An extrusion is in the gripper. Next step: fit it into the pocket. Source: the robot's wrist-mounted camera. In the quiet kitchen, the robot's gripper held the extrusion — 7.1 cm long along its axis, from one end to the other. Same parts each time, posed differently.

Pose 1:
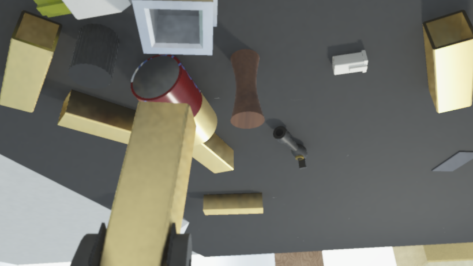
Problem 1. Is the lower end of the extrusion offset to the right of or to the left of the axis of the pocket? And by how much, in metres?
0.000 m

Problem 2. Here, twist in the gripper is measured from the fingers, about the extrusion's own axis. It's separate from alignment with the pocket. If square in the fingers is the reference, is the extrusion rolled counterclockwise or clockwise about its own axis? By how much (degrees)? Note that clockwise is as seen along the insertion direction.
Counterclockwise, 5 degrees

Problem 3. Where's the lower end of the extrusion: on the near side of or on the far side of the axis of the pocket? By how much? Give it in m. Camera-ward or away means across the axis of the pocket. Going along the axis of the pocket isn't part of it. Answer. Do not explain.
Far side, 0.005 m
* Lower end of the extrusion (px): (168, 115)
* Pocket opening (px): (175, 29)

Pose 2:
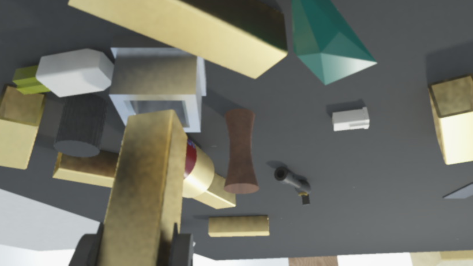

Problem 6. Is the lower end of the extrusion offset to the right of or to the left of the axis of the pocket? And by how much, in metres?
0.000 m

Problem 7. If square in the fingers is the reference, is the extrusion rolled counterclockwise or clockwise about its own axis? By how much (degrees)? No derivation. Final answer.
Counterclockwise, 12 degrees

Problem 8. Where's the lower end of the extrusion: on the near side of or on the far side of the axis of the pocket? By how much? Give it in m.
Far side, 0.002 m
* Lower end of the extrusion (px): (158, 127)
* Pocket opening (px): (159, 115)
